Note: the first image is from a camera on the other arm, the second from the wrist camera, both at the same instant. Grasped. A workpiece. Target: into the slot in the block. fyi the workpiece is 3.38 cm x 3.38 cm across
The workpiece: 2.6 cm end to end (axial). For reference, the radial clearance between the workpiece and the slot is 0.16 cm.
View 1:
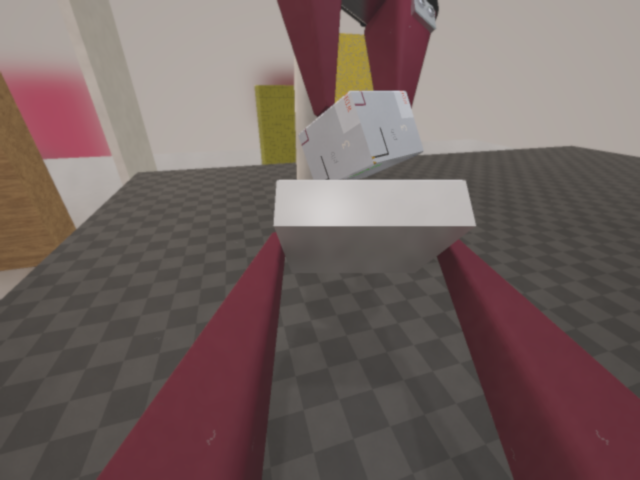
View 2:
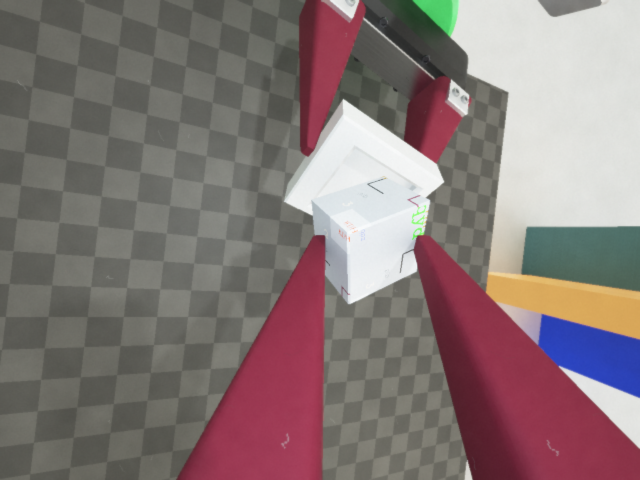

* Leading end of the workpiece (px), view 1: (369, 172)
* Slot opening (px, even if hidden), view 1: (351, 218)
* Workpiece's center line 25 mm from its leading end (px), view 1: (350, 115)
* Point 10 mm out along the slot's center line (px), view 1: (350, 196)
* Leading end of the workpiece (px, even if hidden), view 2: (349, 222)
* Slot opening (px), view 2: (362, 198)
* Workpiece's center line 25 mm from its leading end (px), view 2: (386, 253)
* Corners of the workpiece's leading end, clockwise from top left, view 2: (311, 199), (381, 177), (377, 239), (318, 263)
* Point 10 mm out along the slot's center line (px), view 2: (363, 211)
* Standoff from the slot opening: 22.2 mm
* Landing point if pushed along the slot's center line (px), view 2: (348, 190)
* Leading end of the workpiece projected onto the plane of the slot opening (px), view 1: (372, 218)
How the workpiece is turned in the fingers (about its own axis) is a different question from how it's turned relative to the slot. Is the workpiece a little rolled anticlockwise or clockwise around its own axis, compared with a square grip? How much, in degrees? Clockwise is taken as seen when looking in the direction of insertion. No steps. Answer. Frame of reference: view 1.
Anticlockwise, 4°
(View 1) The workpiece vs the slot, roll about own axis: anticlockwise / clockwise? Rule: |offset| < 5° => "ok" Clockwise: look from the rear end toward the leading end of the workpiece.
Anticlockwise
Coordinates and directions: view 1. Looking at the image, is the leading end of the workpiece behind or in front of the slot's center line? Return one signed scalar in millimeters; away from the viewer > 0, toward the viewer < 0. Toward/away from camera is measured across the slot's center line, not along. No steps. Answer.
1.8
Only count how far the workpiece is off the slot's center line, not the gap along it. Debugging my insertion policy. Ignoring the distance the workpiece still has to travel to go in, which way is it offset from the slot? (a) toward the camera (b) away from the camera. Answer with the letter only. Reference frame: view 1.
b
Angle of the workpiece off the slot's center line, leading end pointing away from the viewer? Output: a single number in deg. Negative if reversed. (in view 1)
30
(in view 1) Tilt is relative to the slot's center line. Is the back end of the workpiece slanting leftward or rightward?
It slants leftward.
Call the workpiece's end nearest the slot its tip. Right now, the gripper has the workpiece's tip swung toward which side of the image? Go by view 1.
Right
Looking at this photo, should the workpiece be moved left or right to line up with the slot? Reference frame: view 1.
It should be moved left.
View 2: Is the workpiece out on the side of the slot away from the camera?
No
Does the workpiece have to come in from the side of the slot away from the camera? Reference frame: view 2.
No
